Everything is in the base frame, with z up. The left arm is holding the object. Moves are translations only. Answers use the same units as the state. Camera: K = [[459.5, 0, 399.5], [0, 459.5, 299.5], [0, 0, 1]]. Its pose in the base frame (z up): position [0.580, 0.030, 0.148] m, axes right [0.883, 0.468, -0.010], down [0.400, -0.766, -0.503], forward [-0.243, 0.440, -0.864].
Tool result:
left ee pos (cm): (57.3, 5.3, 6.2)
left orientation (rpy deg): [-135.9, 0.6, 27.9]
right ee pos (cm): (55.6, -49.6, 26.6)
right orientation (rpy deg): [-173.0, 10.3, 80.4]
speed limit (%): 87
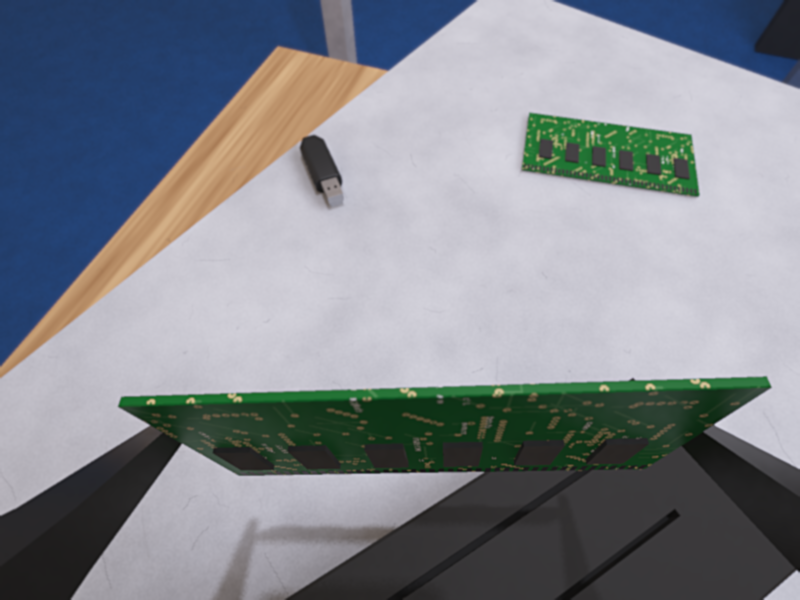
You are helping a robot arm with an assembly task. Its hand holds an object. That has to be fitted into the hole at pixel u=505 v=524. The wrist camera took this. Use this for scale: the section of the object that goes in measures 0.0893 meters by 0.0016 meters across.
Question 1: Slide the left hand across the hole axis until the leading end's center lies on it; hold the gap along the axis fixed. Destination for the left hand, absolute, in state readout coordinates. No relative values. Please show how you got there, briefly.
Now at (57.3, 5.3, 6.2)
Move by (2.3, 0.3, 0.0)
x: 57.3 + 2.3 = 59.6
y: 5.3 + 0.3 = 5.6
z: 6.2 + 0.0 = 6.2
Final answer: (59.6, 5.6, 6.2)
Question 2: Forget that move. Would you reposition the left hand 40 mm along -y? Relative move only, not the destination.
(0.0, -4.0, 0.0)
